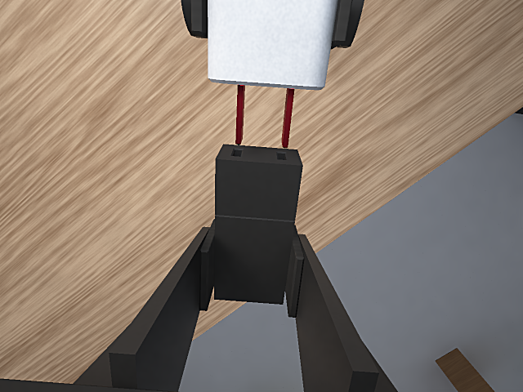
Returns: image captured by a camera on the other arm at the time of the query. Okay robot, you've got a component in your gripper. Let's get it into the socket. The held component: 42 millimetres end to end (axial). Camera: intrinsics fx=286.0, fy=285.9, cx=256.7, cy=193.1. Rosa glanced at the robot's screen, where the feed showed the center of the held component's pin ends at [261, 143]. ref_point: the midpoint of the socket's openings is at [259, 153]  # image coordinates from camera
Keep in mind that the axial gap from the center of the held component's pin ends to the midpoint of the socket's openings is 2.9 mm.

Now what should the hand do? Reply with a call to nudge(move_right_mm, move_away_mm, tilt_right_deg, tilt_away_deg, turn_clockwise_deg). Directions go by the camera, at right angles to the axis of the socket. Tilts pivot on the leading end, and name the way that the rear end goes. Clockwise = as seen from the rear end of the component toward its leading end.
nudge(-0.3, -0.1, 0, -1, 0)
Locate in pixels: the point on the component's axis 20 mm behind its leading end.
[267, 65]
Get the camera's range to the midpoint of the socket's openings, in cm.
8.2 cm
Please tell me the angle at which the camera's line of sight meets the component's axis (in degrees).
76
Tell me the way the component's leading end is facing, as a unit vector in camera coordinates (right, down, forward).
[-0.07, 0.91, 0.41]
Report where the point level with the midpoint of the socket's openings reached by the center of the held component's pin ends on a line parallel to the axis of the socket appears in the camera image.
[261, 153]
